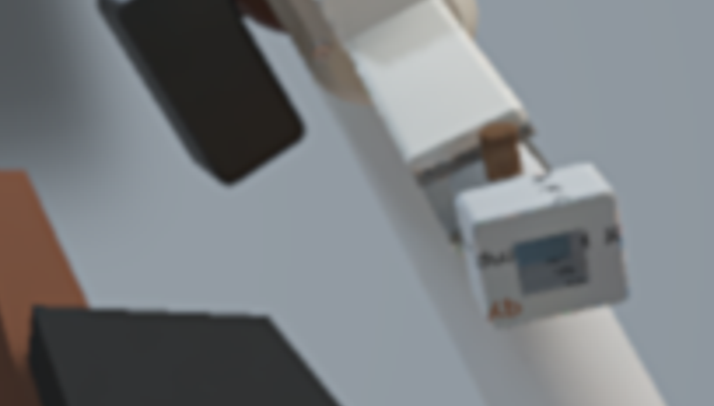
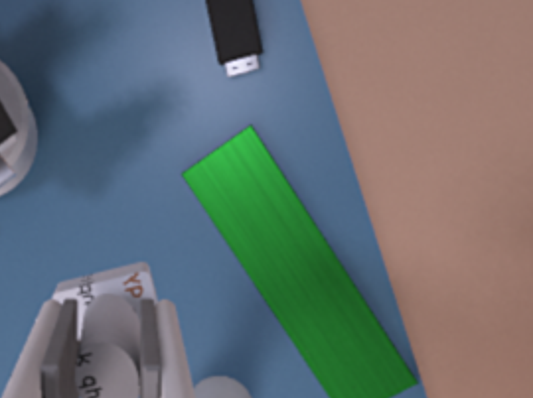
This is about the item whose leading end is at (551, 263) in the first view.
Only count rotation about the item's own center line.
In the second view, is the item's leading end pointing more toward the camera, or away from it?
Away

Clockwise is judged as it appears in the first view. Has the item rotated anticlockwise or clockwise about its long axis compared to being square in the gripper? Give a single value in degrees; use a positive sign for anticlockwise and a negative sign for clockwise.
-14

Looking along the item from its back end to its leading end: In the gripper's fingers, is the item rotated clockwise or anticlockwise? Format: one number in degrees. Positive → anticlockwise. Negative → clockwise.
+14

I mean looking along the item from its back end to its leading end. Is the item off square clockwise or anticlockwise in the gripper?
Anticlockwise
